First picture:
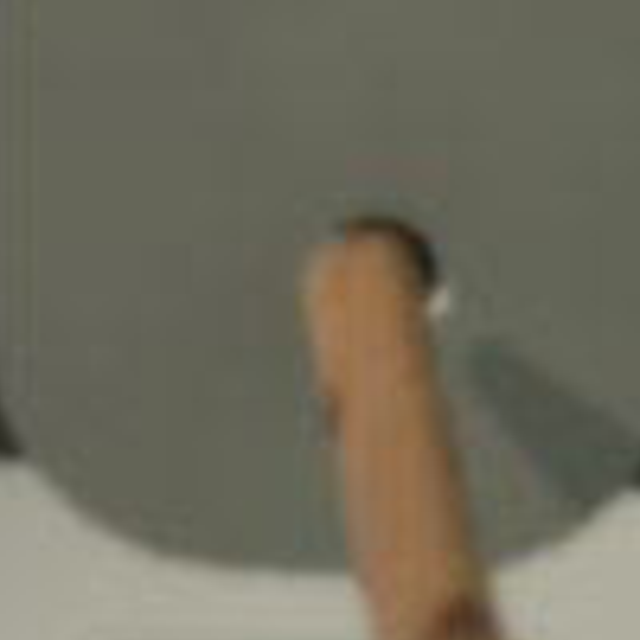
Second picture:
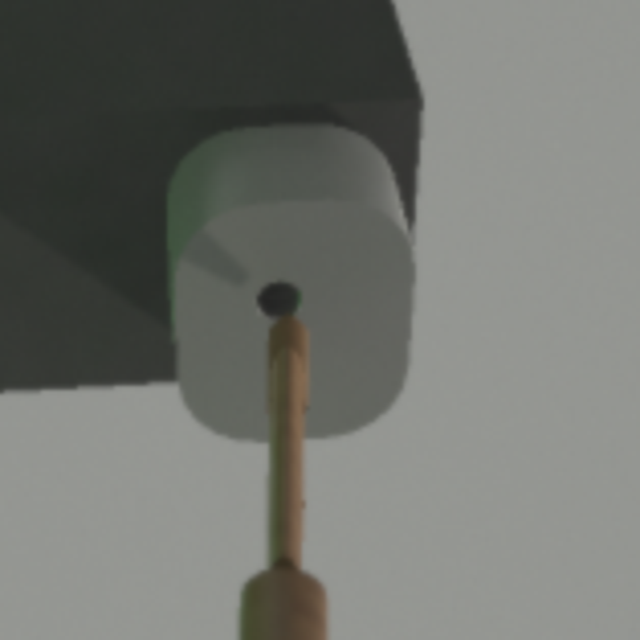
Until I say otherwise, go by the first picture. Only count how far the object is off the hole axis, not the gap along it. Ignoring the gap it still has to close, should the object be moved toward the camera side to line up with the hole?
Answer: No
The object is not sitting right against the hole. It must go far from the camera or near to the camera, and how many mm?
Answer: Far from the camera, by 1 mm.
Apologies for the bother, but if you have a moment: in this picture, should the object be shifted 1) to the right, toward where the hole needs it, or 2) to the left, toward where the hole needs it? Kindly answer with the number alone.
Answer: 1
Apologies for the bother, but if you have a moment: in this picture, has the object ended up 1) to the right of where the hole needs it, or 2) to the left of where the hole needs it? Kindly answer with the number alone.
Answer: 2
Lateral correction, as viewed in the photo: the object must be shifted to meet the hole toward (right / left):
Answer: Right
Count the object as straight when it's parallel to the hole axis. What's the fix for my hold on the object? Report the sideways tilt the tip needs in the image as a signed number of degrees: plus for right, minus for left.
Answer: 6°
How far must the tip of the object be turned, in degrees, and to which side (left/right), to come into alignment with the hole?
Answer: 6 degrees, right
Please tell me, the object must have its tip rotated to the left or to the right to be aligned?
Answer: To the right.
